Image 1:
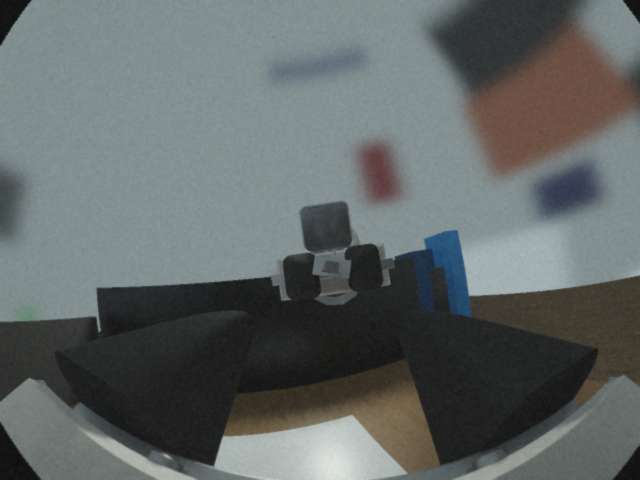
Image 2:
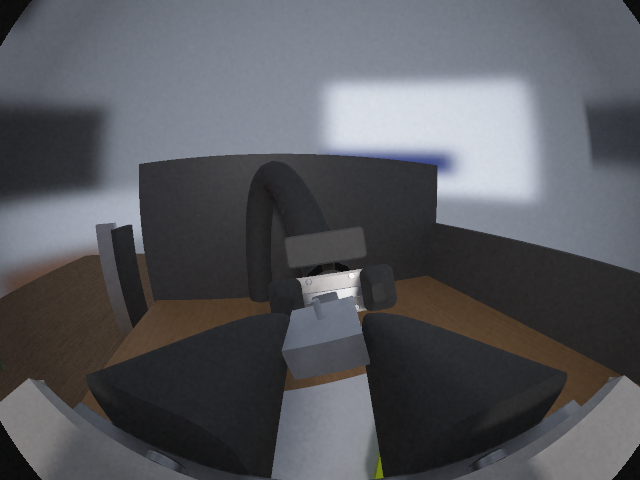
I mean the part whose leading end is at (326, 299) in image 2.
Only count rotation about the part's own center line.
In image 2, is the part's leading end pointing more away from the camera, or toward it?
away
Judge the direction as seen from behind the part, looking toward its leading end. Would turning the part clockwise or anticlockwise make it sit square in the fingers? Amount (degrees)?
clockwise, 16°
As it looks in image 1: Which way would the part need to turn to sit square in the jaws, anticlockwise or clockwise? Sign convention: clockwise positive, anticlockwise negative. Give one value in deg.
-16
